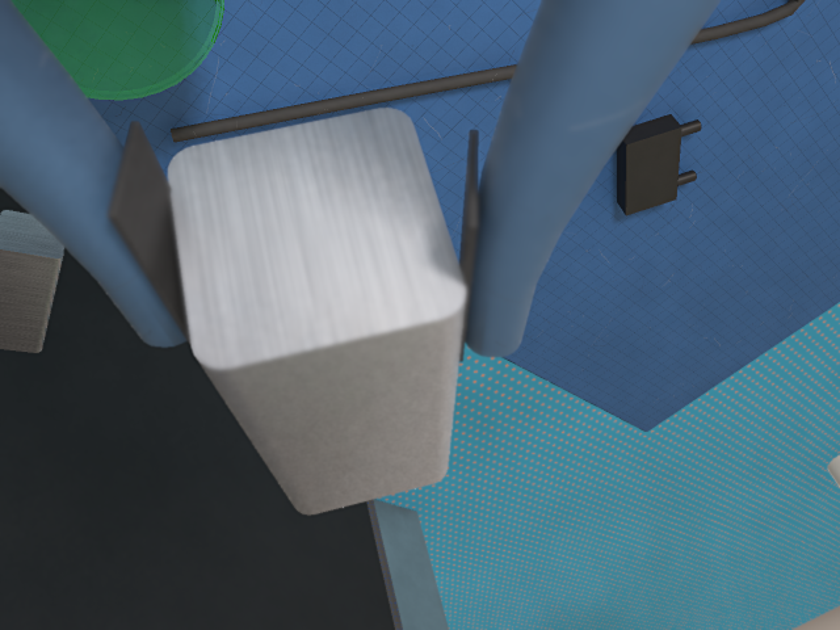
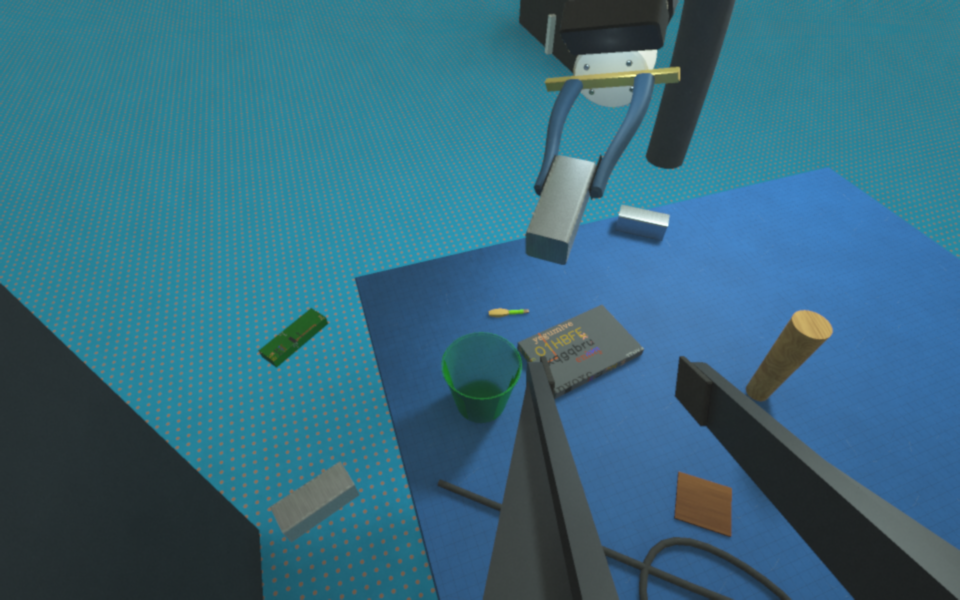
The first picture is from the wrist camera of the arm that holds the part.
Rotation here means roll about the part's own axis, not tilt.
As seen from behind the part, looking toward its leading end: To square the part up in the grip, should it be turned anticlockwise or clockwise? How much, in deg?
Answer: 17° clockwise
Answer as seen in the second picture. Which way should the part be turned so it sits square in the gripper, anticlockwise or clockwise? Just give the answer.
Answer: anticlockwise
